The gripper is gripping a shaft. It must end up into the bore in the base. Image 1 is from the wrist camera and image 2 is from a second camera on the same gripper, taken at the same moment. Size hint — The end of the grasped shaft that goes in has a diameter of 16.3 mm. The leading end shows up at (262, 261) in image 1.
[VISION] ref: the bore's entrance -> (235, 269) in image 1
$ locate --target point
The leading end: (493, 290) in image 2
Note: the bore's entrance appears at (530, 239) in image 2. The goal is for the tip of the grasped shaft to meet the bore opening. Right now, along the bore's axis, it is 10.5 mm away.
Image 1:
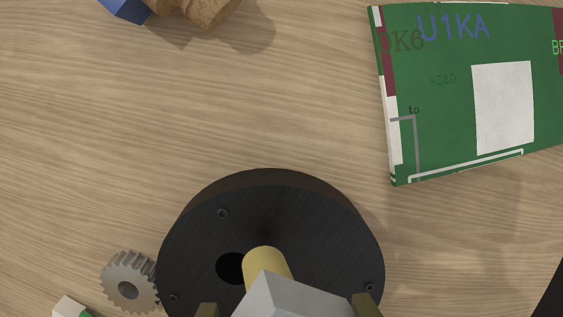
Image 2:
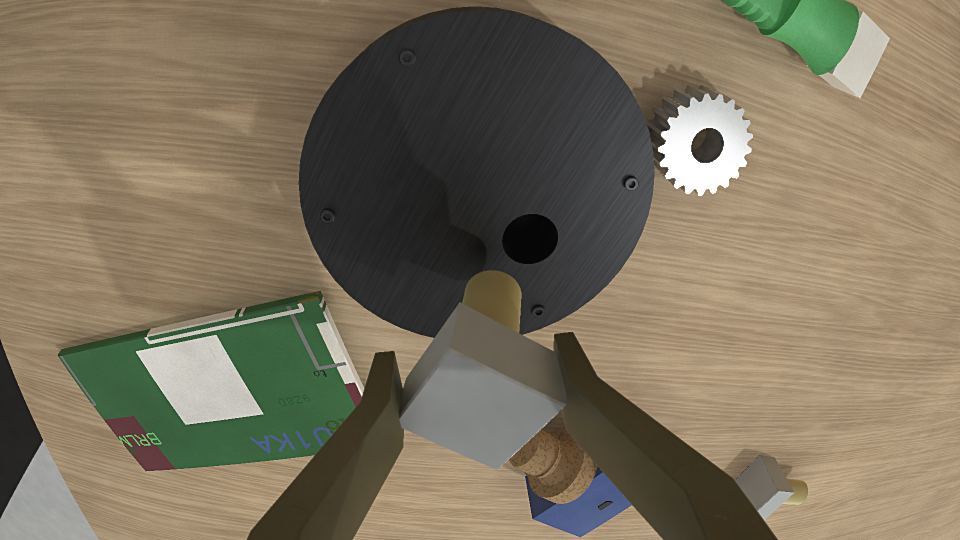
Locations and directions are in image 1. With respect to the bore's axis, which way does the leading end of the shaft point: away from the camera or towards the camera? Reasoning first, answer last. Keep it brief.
Leading end at (262, 261)
30 mm back along its center line: (278, 313)
If it were straight, that would be at (260, 315)
The difference has a component of 2.6 px towards the camera
At about 2.44 px/mm, that's 2.6 / 2.44 = 1.1 mm
Its rear end leans asin(1.1 / 30) = 2° that way, so its leading end points away from the camera
Final answer: away
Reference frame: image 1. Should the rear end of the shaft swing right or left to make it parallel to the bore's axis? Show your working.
Leading end at (262, 261)
30 mm back along its center line: (278, 313)
If it were straight, that would be at (260, 315)
The difference has a component of 17.3 px right
At about 3.39 px/mm, that's 17.3 / 3.39 = 5.1 mm
Its rear end leans asin(5.1 / 30) = 10° that way, so its leading end points left
Final answer: left
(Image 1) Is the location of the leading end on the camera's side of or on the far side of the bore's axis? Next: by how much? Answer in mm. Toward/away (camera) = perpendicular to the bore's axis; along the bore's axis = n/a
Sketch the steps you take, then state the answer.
Image 1: leading end at (262, 261), bore at (235, 269)
Image 2: leading end at (493, 290), bore at (530, 239)
Let g be the gap along the axis, d the offset away from image 1's camera, and s the offset to the right in image 1
s ≈ 10.6 mm
In image 1 it looks -4.6 mm out along the axis: 0.57 g + 0.82 d - 0.06 s = -4.6
In image 2 it looks 10.6 mm out along the axis: 0.49 g - 0.78 d - 0.38 s = 10.6
Solving: g = 10.5 mm, d = -12.1 mm
Final answer: 12.1 mm to the camera's side
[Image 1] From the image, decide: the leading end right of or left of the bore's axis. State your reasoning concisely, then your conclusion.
Leading end at (262, 261), bore at (235, 269)
Gap along the axis ≈ 10.5 mm
Pushed straight in, it lands at (263, 248)
Its miss has a component of 25.7 px right
Scale that way ≈ 2.42 px/mm
Offset = 25.7 / 2.42 = 10.6 mm
Final answer: right
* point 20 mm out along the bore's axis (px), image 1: (229, 298)
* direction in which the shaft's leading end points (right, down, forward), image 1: [-0.21, -0.22, 0.95]
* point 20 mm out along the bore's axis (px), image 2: (542, 274)
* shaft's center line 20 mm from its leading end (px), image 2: (487, 333)
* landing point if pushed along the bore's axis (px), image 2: (490, 271)
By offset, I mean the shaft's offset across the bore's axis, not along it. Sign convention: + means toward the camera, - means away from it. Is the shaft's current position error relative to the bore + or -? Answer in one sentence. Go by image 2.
The error is -.
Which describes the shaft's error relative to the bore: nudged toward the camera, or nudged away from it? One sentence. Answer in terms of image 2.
It's nudged away from the camera.
